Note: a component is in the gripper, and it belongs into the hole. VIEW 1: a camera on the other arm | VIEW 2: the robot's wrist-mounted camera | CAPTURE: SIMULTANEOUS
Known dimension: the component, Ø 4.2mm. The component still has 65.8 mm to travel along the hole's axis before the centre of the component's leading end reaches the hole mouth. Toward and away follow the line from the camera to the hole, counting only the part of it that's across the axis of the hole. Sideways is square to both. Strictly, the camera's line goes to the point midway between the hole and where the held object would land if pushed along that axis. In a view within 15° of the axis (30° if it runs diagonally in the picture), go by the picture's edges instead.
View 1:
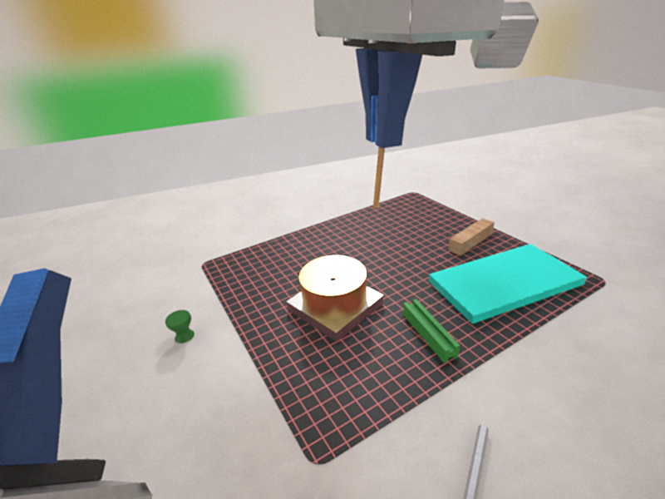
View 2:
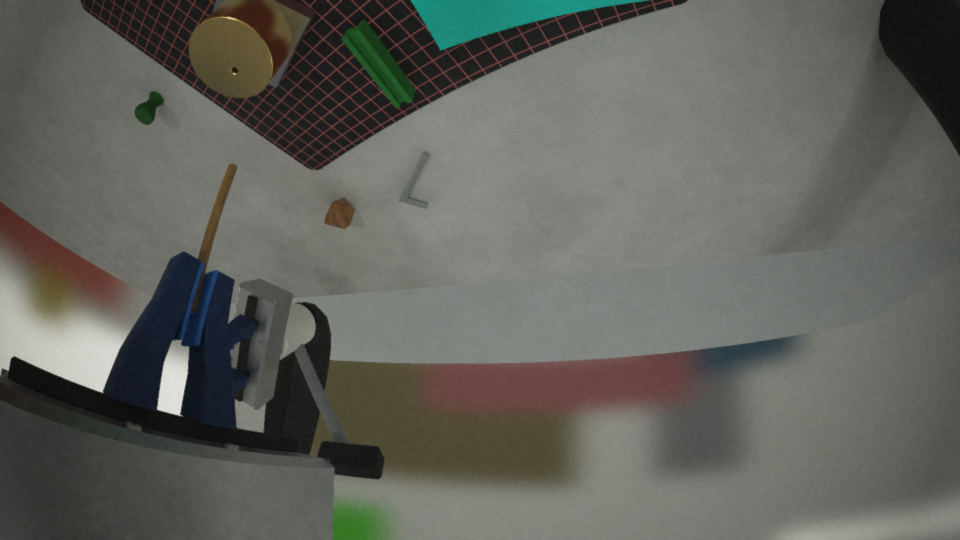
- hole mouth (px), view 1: (332, 279)
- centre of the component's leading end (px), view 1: (375, 207)
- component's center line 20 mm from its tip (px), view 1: (378, 181)
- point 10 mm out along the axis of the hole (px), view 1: (332, 269)
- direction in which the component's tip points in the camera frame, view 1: [-0.02, 0.82, 0.56]
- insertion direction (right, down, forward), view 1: [0.07, 0.85, 0.53]
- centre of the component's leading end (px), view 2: (233, 165)
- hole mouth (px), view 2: (234, 70)
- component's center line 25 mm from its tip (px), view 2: (215, 217)
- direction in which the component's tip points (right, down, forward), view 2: [-0.04, -0.92, 0.40]
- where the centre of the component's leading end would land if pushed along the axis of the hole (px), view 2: (290, 71)
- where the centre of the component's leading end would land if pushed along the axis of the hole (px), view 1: (376, 283)
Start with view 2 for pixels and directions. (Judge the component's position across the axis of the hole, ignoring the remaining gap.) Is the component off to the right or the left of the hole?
It's off to the right.
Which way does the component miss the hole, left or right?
right
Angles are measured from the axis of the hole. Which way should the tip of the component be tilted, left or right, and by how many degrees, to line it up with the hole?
Right, 5 degrees
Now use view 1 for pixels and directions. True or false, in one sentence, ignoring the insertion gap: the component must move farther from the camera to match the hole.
True, it must move farther from the camera.
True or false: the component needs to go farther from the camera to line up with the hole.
True
